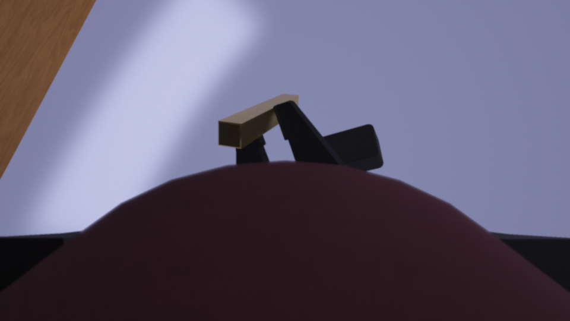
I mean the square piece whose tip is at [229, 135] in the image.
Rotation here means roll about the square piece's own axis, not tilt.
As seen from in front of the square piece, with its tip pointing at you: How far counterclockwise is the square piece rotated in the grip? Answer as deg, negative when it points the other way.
-23.1

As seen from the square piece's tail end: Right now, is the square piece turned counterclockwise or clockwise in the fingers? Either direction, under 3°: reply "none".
Counterclockwise

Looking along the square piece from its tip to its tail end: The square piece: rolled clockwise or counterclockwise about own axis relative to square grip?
Clockwise
